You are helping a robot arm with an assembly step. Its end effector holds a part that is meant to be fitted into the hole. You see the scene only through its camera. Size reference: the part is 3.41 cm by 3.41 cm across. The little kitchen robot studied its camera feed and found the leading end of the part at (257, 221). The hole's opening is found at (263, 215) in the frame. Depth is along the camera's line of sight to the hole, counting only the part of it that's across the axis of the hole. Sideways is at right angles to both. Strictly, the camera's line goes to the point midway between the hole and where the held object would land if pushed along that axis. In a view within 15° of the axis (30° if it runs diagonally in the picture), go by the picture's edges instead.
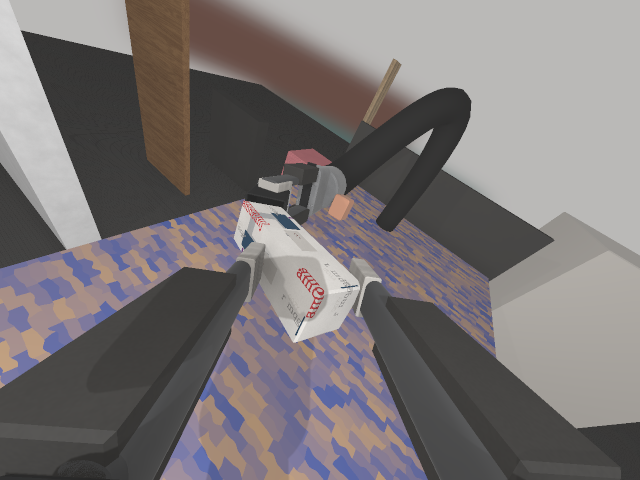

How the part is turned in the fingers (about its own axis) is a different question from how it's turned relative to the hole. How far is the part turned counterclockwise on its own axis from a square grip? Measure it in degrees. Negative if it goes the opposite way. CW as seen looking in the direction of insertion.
-13
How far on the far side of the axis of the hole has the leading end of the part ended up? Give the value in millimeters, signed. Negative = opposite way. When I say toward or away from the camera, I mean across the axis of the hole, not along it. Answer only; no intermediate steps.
-3
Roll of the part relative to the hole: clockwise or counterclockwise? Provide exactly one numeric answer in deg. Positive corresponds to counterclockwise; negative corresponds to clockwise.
-10
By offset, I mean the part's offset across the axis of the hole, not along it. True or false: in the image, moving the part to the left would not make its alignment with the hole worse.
False
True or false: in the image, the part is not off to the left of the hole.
False
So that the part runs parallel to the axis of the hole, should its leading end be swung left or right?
right
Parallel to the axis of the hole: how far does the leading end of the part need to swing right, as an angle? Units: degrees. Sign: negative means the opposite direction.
32
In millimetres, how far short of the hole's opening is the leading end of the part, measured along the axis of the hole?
Hard to tell from this far: about 12 to 35 mm. A closer look would help.
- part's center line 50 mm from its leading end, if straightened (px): (240, 249)
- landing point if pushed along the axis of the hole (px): (263, 212)
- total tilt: 34°
